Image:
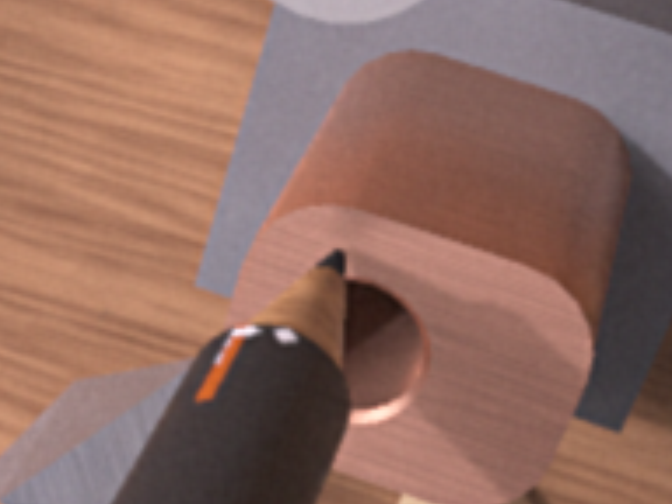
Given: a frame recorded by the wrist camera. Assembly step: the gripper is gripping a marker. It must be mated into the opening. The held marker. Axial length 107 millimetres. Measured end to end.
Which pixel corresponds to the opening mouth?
[348, 350]
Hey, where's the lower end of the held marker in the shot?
[338, 255]
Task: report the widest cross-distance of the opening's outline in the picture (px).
148 px
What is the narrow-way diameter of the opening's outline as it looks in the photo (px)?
129 px
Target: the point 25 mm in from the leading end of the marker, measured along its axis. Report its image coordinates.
[291, 351]
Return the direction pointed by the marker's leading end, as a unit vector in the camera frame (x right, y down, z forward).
[0.33, -0.49, 0.81]
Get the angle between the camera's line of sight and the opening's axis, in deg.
29°
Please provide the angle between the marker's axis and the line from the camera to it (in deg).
27°
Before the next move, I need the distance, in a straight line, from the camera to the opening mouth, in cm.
24.4 cm
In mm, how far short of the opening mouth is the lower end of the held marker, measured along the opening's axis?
2.7 mm
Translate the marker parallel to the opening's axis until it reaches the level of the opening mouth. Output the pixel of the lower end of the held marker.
[343, 245]
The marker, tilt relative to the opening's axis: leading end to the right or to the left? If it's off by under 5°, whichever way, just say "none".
none
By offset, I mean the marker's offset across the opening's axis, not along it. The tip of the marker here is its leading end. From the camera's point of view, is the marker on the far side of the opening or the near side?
The near side
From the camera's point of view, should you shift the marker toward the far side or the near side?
The far side
